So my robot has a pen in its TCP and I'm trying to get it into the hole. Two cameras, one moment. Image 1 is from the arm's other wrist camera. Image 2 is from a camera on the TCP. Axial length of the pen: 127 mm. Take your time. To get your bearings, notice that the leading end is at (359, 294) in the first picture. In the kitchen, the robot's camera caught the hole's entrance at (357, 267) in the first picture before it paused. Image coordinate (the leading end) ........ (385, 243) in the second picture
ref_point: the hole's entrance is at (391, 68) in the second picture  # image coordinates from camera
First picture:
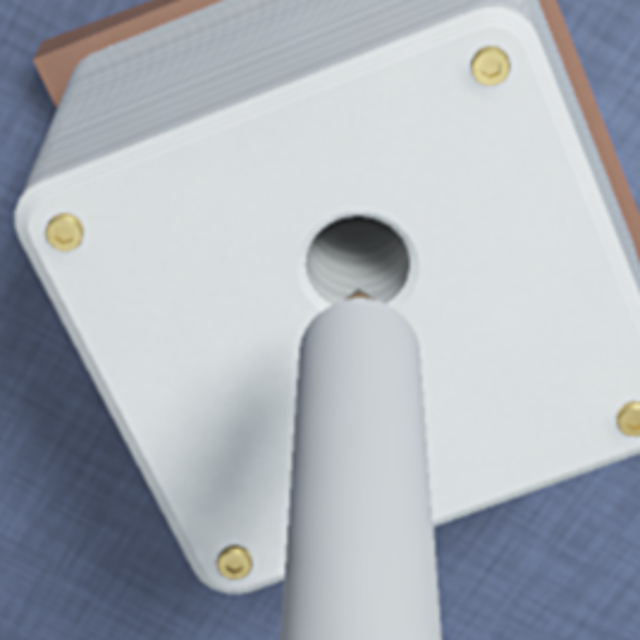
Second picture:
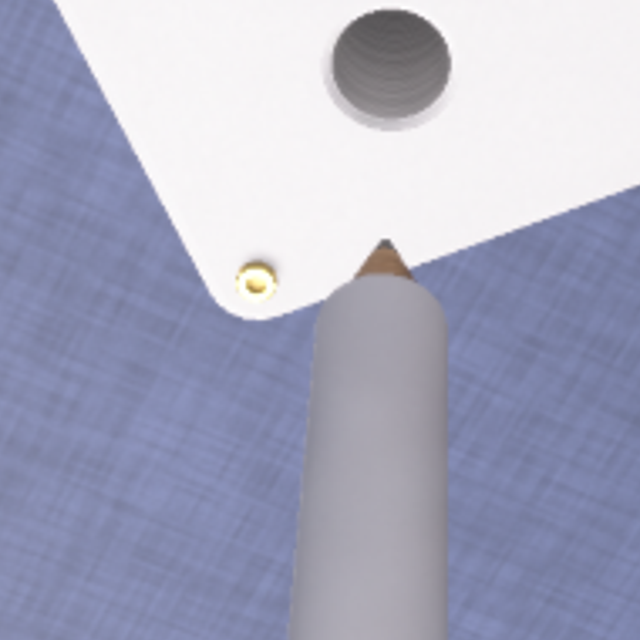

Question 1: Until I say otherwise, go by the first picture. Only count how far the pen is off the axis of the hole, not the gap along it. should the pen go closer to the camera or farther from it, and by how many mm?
farther from the camera, 7.0 mm
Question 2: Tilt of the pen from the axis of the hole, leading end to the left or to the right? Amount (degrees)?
Left, 0.2 deg
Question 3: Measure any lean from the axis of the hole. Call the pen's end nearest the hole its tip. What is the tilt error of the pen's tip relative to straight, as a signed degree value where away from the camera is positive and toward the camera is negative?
+2.2°
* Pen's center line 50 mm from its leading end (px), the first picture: (360, 555)
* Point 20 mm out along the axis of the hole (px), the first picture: (357, 349)
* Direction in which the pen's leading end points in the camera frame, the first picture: [-0.01, -0.37, 0.93]
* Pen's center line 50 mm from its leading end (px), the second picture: (369, 607)
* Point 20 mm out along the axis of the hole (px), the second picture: (387, 160)
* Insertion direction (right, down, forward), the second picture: [0.00, -0.51, 0.86]
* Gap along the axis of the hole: 22.2 mm
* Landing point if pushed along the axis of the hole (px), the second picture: (389, 135)
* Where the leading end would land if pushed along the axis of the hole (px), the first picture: (359, 207)
